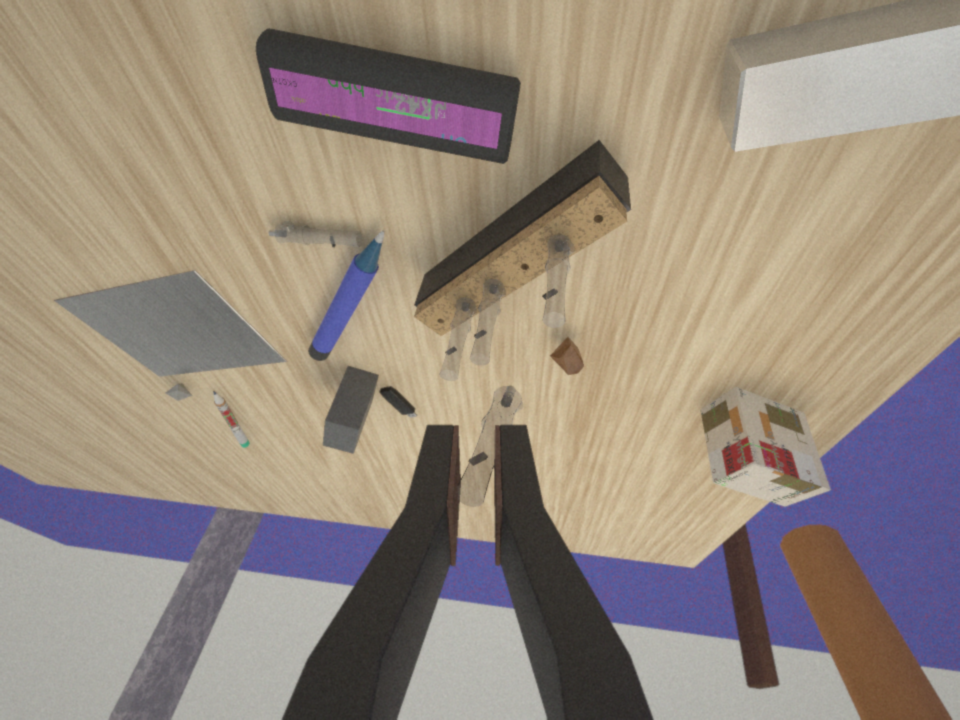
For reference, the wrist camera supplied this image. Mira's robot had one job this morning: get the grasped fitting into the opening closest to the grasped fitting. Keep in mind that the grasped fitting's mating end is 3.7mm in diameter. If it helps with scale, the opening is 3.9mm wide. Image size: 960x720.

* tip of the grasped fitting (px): [511, 389]
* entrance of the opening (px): [524, 266]
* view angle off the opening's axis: 40 deg
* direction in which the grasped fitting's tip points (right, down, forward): [0.25, -0.51, 0.82]
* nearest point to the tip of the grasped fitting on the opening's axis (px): [507, 390]
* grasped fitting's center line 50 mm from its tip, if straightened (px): [492, 527]
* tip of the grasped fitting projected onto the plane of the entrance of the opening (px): [527, 265]
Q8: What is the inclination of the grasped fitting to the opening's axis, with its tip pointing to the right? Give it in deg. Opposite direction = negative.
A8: 9
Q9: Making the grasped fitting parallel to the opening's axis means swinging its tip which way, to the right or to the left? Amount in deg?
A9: left, 9 deg
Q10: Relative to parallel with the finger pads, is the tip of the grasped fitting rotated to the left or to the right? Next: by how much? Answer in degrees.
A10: right, 15 deg
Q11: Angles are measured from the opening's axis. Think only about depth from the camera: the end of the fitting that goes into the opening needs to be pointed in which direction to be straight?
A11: Toward the camera
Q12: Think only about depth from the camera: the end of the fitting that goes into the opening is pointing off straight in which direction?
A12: Away from the camera
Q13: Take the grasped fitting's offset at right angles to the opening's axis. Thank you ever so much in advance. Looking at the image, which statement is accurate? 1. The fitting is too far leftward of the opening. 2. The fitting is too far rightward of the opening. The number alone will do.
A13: 2
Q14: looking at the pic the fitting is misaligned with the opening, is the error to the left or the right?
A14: to the right
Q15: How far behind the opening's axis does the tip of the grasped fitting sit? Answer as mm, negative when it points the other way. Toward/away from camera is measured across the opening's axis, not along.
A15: -0.8
